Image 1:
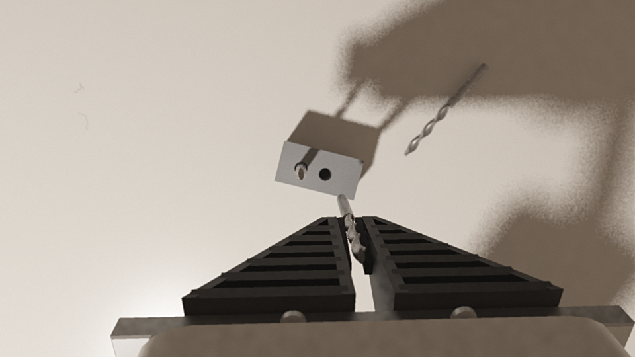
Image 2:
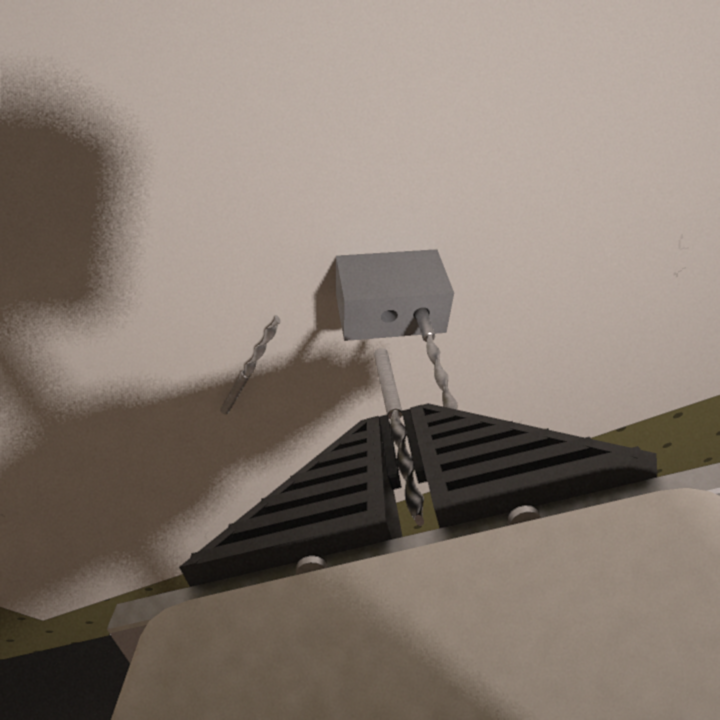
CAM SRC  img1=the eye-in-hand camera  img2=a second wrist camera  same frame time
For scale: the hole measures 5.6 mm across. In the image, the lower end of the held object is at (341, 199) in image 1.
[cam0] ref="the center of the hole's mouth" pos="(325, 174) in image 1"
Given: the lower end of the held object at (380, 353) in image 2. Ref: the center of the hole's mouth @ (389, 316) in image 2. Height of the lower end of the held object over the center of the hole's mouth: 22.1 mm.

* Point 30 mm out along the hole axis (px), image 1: (329, 179)
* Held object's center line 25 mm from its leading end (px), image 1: (348, 218)
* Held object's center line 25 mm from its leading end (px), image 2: (394, 413)
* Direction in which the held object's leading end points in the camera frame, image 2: [-0.11, -0.63, 0.77]
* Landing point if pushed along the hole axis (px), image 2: (369, 302)
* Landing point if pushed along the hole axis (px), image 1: (337, 193)

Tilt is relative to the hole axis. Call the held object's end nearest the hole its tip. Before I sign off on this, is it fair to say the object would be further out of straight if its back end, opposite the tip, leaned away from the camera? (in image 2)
No

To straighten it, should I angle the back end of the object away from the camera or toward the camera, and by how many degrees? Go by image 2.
Away from the camera, 8 degrees

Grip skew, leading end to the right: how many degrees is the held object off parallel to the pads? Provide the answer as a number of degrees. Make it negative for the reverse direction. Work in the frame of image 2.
0

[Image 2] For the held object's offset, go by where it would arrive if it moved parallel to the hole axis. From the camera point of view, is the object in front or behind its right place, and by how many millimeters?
In front, 8.0 mm

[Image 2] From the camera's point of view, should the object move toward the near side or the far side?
Toward the far side.

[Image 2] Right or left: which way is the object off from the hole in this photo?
It's off to the left.
